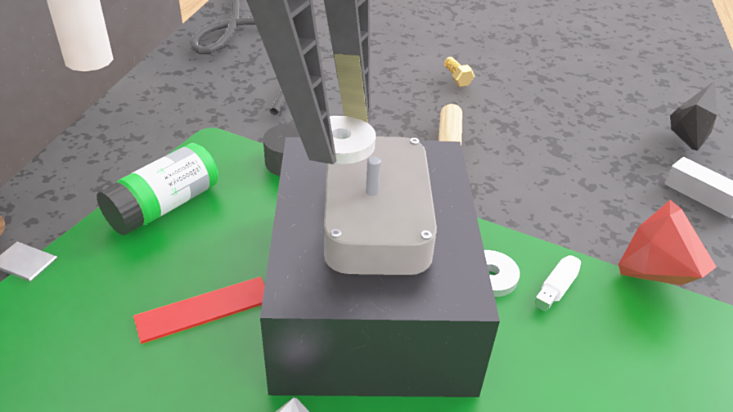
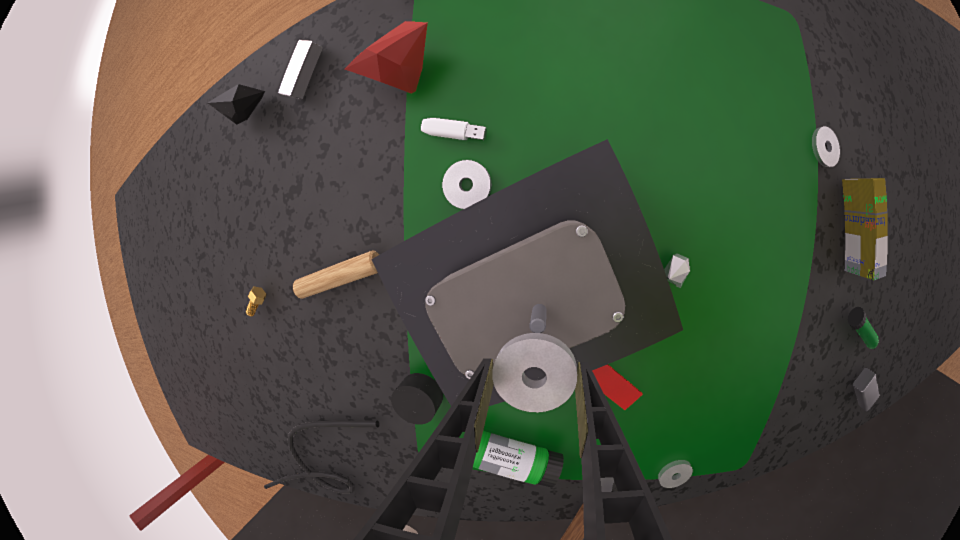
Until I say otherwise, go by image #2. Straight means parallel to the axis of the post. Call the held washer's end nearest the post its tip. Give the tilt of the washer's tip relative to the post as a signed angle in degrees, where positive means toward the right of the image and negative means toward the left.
+1.8°
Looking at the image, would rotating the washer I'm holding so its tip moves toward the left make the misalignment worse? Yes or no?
No
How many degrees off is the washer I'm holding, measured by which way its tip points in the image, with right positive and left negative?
1.8°
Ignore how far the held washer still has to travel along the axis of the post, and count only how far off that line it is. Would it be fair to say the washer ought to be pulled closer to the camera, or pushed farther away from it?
pulled
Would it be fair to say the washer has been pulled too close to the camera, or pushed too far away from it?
pushed
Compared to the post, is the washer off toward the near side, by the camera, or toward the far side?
Toward the far side, 16.9 mm.
